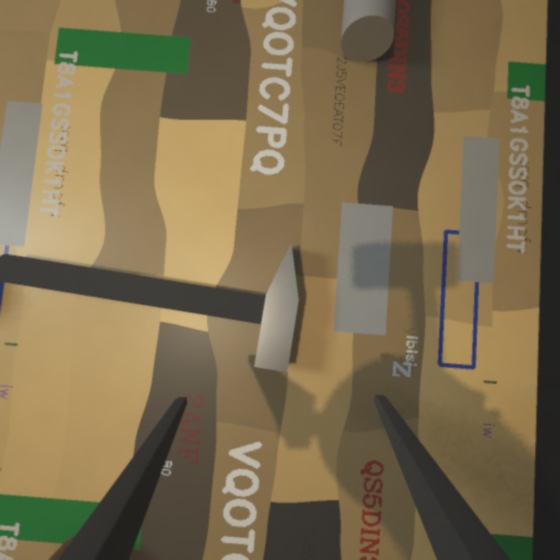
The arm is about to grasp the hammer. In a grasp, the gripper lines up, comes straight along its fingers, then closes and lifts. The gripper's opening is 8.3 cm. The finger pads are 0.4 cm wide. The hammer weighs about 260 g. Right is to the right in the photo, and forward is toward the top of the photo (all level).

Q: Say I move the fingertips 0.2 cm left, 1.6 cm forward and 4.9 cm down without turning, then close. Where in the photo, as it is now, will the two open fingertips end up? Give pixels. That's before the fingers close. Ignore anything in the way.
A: [210, 344] and [343, 343]

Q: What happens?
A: The fingers miss it, and close on air.

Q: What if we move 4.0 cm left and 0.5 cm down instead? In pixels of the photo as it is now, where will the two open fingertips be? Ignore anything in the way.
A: [104, 396] and [284, 394]

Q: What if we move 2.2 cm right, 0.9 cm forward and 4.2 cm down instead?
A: [248, 358] and [387, 356]

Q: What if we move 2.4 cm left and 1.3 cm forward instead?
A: [133, 371] and [320, 369]

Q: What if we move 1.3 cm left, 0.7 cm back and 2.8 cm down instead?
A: [180, 394] and [333, 392]
